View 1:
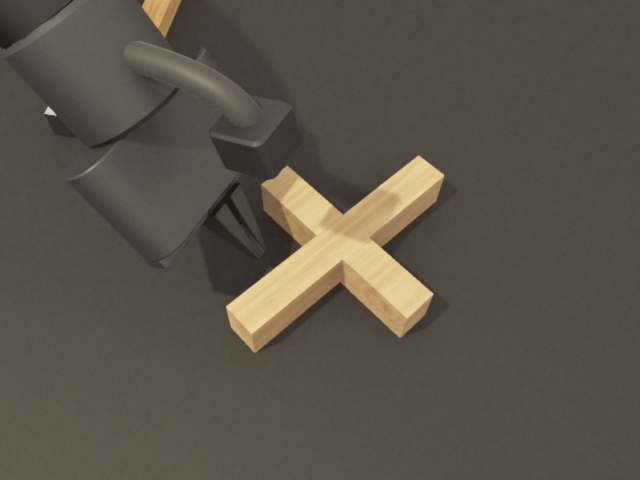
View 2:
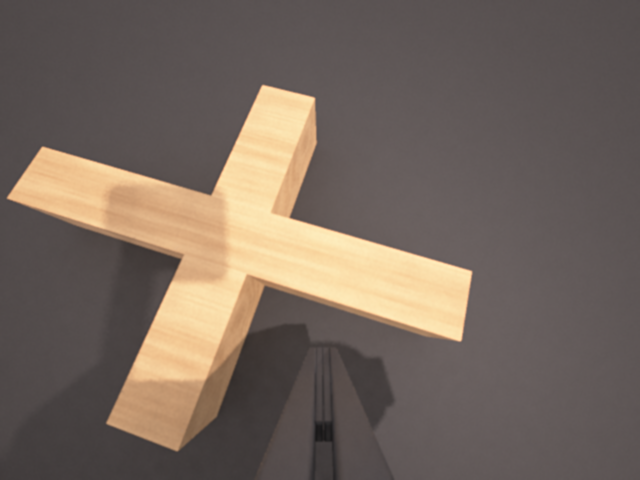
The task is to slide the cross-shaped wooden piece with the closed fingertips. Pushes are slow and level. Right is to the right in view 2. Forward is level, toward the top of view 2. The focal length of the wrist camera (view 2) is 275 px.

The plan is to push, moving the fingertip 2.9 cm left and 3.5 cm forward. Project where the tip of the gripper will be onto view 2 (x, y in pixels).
(241, 252)

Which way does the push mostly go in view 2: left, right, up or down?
up

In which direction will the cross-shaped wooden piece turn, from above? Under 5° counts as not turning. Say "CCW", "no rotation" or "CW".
no rotation

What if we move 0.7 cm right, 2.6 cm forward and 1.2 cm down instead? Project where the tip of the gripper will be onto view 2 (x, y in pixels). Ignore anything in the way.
(340, 281)

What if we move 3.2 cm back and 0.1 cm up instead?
(323, 473)

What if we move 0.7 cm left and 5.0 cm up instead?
(277, 393)

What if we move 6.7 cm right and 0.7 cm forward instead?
(525, 333)

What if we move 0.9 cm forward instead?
(322, 327)
